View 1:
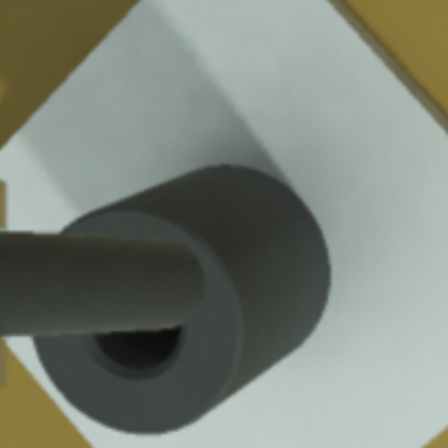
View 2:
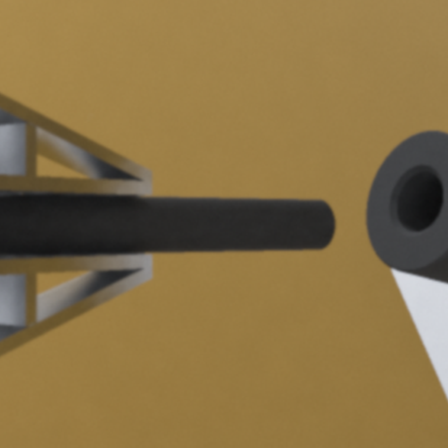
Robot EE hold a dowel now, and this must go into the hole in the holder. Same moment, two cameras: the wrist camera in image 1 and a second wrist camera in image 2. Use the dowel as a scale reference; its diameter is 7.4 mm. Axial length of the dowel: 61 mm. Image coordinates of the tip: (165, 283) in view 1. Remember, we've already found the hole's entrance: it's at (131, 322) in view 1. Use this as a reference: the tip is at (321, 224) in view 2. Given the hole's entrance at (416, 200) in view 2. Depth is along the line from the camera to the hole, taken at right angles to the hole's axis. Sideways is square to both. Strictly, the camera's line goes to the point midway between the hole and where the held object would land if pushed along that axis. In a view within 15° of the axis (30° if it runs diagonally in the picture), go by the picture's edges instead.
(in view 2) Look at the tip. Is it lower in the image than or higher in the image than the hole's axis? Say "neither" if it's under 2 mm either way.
lower

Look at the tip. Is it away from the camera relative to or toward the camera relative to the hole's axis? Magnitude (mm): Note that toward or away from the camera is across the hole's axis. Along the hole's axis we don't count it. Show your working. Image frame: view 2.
View 2: tip at (321, 224), hole at (416, 200)
View 1: tip at (165, 283), hole at (131, 322)
Let g be the gap along the axis, d the offset away from view 2's camera, and s the offset downward in view 2
s ≈ 7.3 mm
In view 2 it looks 11.8 mm out along the axis: 0.71 g + 0.7 d - 0.02 s = 11.8
In view 1 it looks -4.0 mm out along the axis: 0.47 g - 0.69 d - 0.55 s = -4.0
Solving: g = 10.1 mm, d = 6.8 mm
=> away, 6.8 mm
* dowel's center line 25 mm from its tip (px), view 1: (27, 283)
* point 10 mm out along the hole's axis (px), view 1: (83, 349)
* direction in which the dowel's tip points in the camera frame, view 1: [0.42, 0.00, 0.91]
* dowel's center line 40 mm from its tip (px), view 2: (72, 224)
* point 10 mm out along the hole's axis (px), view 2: (366, 184)
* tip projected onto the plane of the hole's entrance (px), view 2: (370, 238)
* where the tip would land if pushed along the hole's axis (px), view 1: (210, 260)

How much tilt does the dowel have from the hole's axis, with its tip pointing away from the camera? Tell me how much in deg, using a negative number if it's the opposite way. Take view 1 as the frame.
6

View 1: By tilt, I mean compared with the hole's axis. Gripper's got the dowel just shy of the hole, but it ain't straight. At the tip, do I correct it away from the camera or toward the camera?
Toward
